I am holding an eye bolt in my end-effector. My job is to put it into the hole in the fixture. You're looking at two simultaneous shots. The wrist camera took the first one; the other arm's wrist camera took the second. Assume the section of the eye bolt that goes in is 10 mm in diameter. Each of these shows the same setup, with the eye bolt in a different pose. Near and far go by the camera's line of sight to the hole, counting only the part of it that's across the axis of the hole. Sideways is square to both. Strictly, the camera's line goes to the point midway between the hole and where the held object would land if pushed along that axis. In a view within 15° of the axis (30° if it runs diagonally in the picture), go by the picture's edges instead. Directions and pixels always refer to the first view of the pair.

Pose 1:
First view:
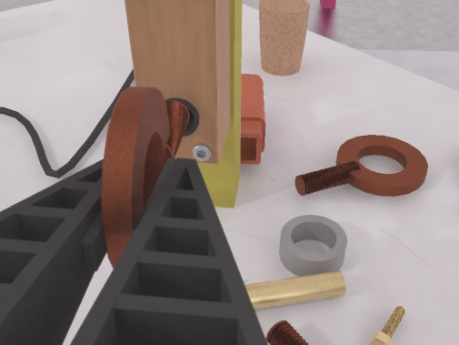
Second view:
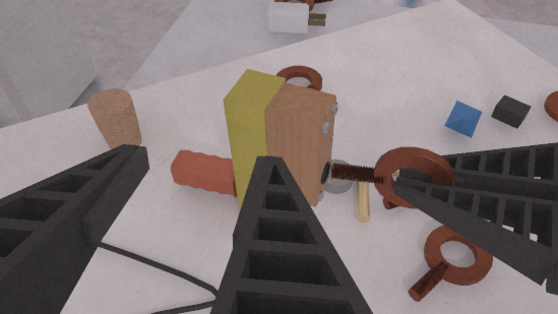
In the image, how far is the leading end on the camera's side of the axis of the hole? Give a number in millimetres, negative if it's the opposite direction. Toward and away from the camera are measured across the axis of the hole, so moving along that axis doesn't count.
3.6

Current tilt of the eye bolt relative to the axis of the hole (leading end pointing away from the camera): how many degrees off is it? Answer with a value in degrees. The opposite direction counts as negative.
11

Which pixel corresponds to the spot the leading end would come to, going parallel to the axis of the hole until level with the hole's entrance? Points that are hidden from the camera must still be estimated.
(177, 108)

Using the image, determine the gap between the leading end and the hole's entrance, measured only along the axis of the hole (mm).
3.7

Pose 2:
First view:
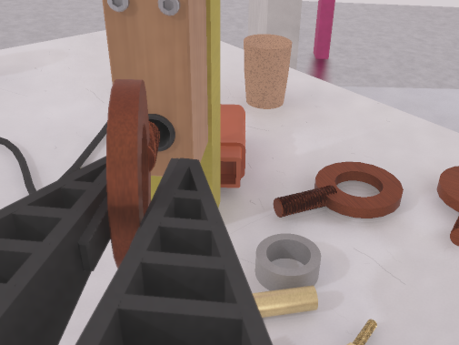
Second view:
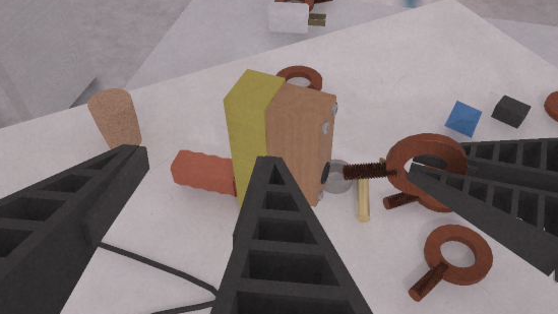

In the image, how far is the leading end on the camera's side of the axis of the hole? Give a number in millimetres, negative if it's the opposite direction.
4.4

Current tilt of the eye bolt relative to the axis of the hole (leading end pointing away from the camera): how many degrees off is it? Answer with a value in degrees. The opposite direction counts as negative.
20

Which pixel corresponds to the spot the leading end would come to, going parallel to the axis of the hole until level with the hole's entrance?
(153, 120)

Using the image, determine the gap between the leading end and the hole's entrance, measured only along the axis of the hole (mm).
10.5
